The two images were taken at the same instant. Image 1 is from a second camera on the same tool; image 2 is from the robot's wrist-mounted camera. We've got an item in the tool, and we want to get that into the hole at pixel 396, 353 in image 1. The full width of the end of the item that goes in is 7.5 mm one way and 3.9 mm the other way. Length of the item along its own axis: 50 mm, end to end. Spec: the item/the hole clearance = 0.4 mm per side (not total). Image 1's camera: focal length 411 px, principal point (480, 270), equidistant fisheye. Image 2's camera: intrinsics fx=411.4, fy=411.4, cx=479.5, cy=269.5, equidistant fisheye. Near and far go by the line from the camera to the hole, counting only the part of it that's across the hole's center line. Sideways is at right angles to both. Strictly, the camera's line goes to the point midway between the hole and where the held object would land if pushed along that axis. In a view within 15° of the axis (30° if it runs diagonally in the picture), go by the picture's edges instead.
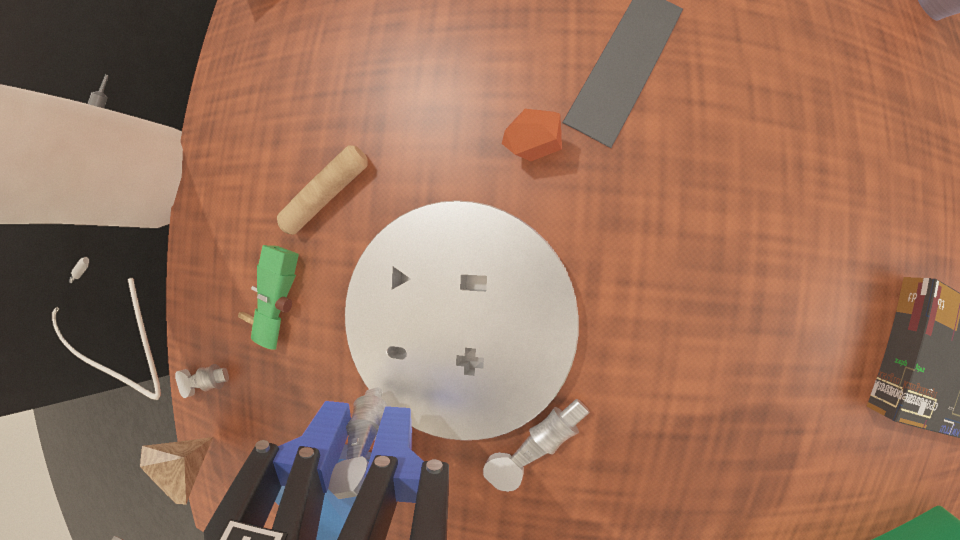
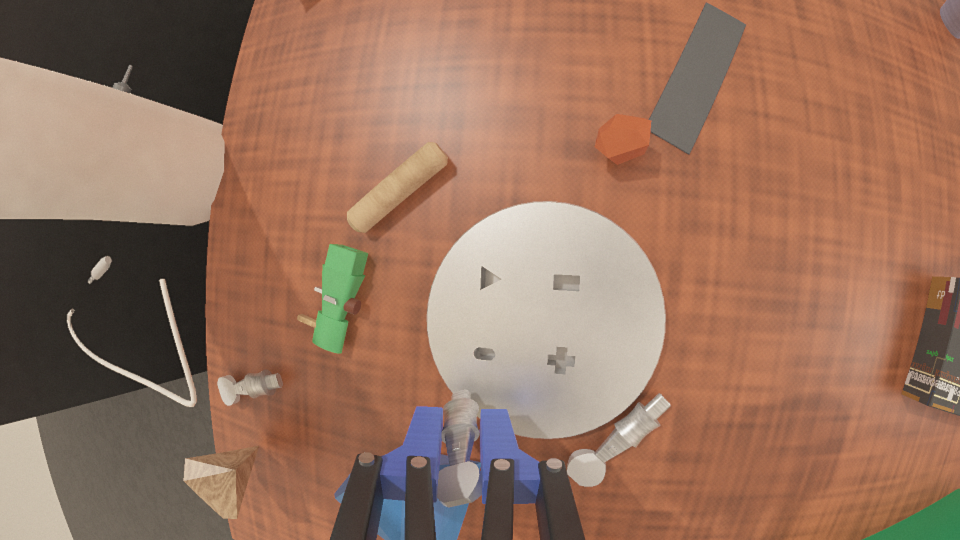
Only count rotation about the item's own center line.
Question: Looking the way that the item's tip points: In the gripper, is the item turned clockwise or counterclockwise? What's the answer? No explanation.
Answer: Counterclockwise
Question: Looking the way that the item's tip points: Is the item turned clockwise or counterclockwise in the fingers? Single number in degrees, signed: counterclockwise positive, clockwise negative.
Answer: 26
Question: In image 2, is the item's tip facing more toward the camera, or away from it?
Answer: Away
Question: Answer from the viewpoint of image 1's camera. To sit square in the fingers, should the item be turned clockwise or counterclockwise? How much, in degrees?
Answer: Clockwise, 26 degrees
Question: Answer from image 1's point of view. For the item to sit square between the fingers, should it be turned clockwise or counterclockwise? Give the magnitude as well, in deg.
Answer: Clockwise, 26 degrees
